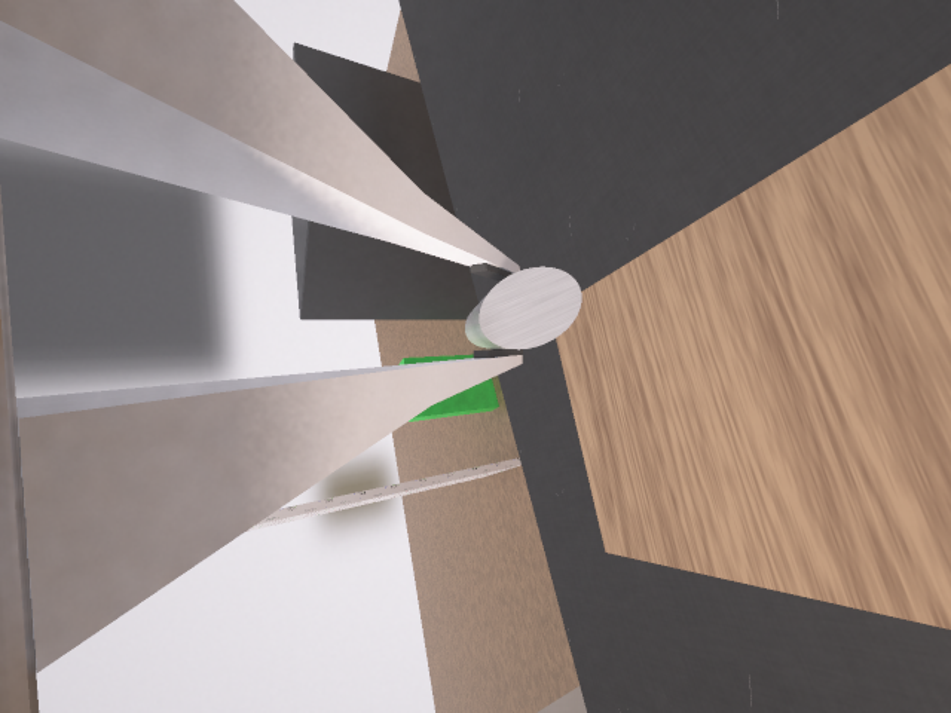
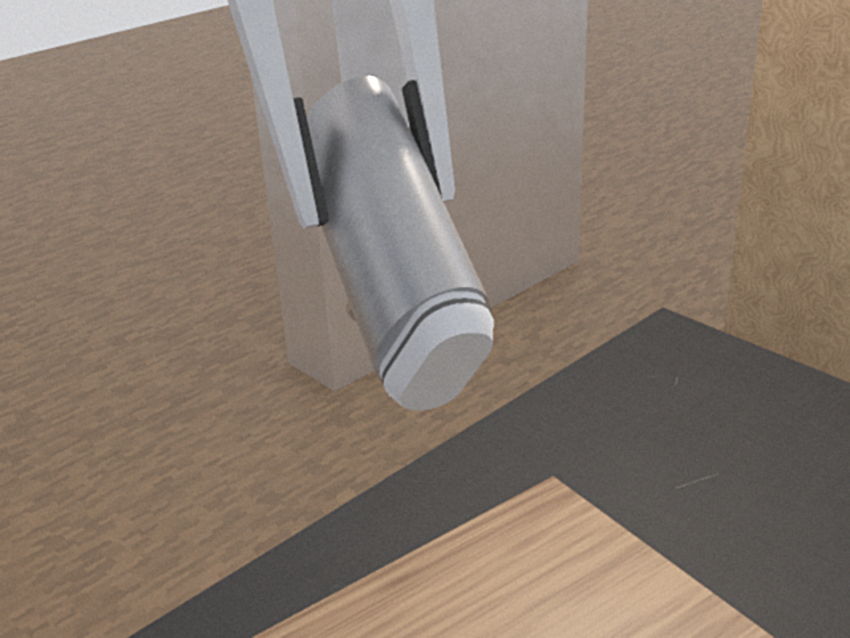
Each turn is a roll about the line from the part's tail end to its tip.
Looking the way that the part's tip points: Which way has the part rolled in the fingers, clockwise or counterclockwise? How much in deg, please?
counterclockwise, 21.3 degrees

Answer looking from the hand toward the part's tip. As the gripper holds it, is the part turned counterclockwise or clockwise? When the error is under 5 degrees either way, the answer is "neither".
counterclockwise
